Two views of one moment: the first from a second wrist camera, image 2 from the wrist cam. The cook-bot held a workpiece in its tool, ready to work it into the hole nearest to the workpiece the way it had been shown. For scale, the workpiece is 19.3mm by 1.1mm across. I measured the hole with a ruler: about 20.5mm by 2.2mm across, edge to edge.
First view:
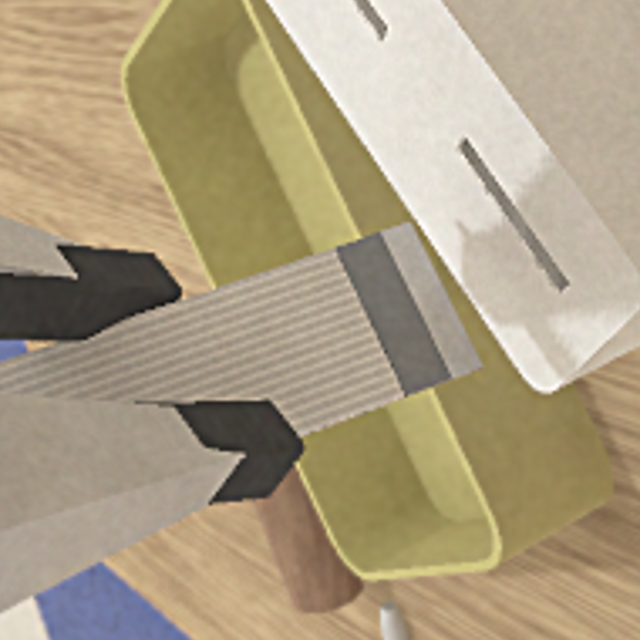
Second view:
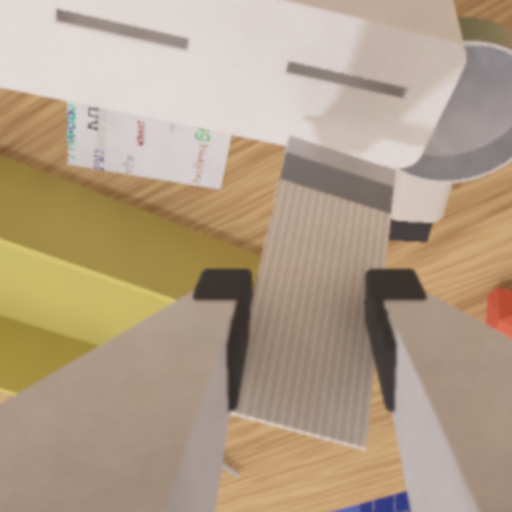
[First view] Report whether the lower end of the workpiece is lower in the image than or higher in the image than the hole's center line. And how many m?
Lower, 0.0051 m
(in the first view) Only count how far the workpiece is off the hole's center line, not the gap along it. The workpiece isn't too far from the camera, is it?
Yes, it is.
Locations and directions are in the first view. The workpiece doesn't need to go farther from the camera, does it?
No, it doesn't.
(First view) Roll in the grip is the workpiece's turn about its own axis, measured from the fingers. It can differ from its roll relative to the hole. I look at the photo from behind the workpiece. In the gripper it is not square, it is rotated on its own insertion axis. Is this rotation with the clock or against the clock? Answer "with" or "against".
with
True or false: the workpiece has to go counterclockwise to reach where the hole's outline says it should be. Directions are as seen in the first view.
True.
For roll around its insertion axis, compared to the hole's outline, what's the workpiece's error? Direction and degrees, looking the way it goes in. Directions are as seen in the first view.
Clockwise 2°
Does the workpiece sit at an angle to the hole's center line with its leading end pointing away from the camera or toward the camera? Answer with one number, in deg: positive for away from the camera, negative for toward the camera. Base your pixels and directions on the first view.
-8
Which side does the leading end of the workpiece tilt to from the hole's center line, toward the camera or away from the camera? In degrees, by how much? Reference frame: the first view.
Toward, 8°
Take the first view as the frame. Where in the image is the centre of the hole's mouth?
(510, 214)
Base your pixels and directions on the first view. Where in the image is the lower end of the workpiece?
(445, 294)
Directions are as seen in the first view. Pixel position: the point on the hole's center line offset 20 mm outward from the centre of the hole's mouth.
(367, 279)
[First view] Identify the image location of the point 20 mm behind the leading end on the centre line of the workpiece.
(289, 350)
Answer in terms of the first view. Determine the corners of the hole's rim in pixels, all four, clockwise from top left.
(464, 137), (567, 284), (559, 293), (456, 149)
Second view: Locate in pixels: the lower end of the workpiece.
(342, 154)
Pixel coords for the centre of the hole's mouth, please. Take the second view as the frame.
(347, 81)
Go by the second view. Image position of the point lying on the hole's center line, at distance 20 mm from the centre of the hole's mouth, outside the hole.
(352, 160)
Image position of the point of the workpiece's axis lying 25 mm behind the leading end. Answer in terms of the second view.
(323, 270)
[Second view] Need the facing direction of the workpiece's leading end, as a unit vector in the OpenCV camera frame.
[0.15, -0.80, 0.58]
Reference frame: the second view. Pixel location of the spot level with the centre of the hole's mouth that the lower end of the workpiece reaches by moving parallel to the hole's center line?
(341, 131)
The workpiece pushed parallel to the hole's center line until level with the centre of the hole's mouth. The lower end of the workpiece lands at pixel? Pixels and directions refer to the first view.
(485, 275)
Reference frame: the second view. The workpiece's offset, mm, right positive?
-1.5 mm
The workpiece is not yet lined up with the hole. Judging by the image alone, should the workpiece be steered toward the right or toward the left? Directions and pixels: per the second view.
Toward the right
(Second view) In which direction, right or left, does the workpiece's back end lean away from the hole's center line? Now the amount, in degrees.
Left, 9°
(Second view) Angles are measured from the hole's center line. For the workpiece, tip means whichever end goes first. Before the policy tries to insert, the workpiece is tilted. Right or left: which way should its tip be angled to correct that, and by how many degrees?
Left, 9 degrees
